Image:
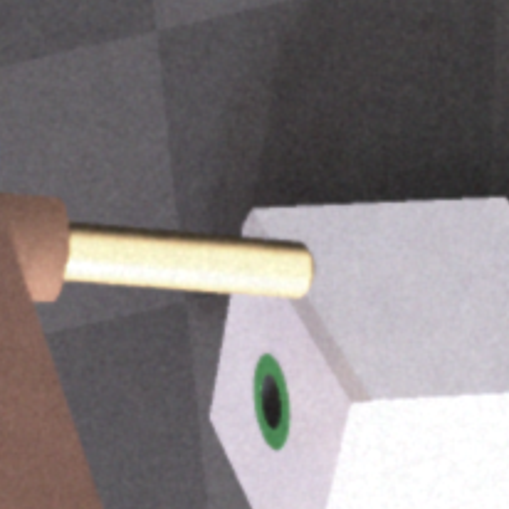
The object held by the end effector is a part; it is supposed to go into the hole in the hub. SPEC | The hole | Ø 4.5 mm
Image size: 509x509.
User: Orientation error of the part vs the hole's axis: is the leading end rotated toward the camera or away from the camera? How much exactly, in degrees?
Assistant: Away, 3°

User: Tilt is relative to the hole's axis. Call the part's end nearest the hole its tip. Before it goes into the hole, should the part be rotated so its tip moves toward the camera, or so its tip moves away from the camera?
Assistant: It should be rotated so its tip moves toward the camera.

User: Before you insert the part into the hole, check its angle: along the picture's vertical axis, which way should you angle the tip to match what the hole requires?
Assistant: Up

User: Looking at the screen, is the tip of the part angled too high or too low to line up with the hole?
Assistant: Too low

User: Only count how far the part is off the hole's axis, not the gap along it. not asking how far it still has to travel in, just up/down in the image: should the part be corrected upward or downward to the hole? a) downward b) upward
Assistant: a

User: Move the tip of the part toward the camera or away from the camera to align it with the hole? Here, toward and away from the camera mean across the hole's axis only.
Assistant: Away

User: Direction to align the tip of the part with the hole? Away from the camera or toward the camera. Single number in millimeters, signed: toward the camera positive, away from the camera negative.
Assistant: -17

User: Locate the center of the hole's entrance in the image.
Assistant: [271, 401]

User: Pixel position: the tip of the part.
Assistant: [306, 270]

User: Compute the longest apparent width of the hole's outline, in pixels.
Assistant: 56 px

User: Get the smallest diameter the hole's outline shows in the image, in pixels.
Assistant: 20 px

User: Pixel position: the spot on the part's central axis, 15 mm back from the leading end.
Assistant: [96, 253]

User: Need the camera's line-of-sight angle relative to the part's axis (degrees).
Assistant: 66°

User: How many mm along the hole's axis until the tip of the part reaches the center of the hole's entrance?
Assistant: 3 mm

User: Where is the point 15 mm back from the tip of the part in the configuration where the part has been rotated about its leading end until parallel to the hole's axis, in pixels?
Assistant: [94, 280]

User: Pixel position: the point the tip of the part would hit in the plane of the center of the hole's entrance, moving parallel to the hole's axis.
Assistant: [349, 268]
